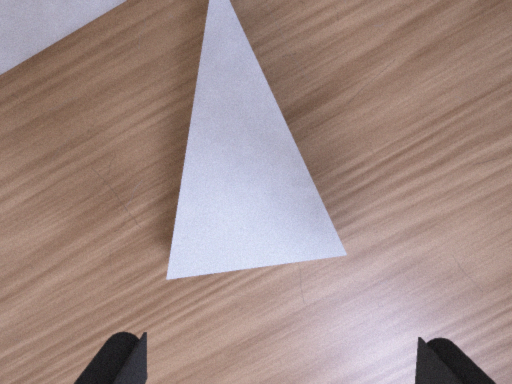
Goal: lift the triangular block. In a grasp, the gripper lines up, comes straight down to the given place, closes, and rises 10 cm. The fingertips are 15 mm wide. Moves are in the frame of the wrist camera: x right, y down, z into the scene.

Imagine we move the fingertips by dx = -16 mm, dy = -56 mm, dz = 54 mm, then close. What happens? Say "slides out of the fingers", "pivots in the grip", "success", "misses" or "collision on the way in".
success

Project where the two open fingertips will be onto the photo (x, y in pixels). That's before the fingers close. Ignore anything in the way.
(147, 176) and (329, 180)

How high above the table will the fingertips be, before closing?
8 mm

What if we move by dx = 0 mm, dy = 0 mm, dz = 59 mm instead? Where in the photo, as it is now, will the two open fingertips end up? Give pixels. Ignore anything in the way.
(184, 299) and (361, 303)

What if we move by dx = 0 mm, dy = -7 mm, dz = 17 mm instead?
(162, 313) and (395, 317)

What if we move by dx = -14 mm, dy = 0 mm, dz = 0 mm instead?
(101, 355) and (370, 360)

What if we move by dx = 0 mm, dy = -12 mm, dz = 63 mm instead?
(186, 270) and (358, 274)
